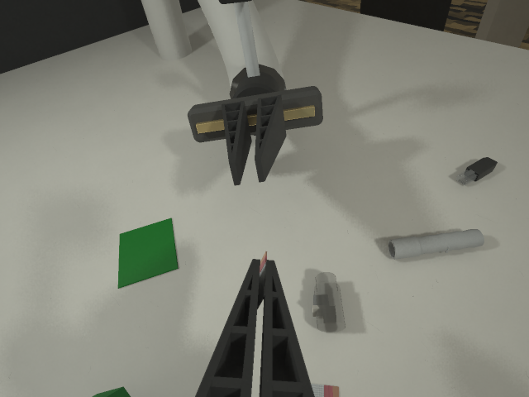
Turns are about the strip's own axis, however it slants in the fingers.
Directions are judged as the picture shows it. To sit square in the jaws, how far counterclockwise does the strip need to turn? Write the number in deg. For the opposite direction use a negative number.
20
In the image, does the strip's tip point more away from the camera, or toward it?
away
